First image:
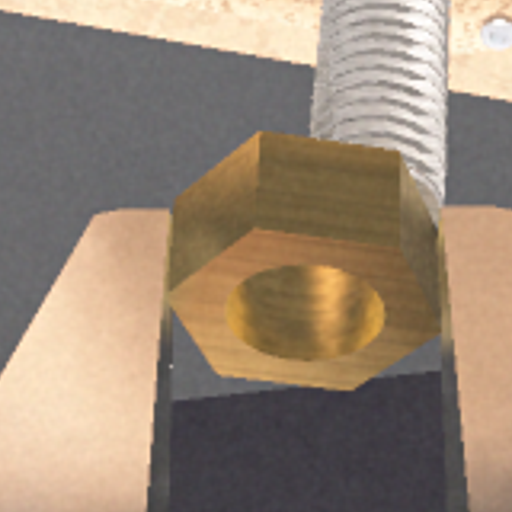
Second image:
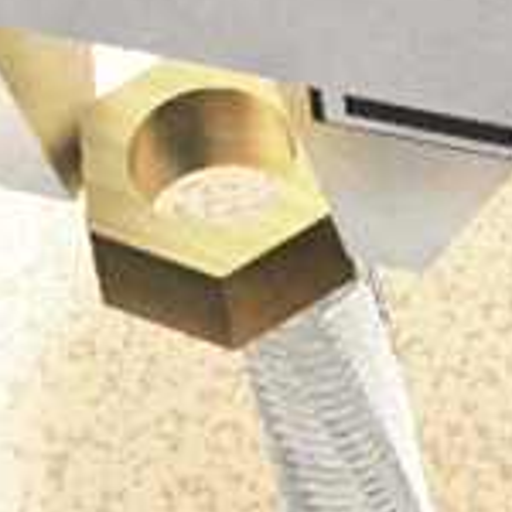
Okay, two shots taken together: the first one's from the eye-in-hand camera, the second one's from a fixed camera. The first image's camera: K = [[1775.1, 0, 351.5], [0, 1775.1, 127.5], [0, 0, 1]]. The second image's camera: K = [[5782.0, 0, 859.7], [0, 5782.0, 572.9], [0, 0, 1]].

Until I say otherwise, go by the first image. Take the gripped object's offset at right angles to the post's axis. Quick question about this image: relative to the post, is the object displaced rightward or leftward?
It's displaced leftward.
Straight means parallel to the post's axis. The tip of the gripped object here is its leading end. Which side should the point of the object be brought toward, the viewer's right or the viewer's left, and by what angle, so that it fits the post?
The viewer's right, 2°
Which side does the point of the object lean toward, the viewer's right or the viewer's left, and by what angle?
The viewer's left, 2°
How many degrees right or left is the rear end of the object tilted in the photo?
2° right.
